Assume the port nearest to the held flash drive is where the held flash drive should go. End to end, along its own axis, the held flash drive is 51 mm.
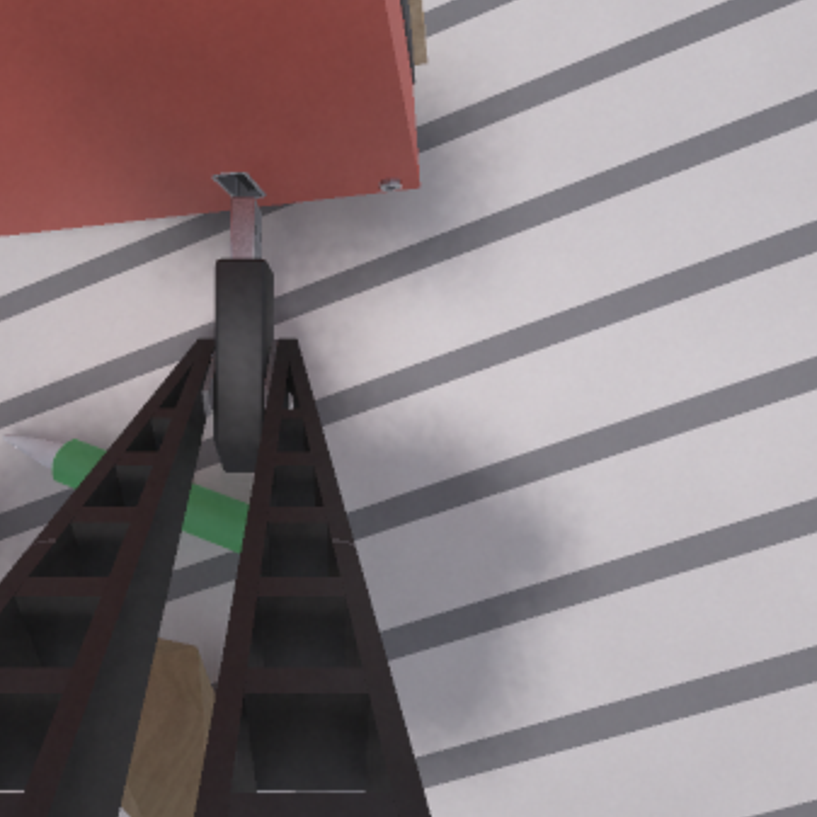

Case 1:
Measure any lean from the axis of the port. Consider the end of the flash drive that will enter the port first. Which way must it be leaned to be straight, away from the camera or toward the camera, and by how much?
Away from the camera, 4°
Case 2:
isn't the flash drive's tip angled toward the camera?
yes
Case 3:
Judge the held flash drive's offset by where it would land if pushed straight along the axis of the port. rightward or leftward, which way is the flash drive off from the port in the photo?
rightward
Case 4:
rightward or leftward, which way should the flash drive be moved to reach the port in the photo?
leftward
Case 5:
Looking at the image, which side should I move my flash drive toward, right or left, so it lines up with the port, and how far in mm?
Left, 1 mm
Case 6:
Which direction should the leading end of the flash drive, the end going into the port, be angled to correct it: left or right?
left
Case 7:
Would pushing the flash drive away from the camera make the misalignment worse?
Yes
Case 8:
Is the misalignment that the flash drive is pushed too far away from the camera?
Yes
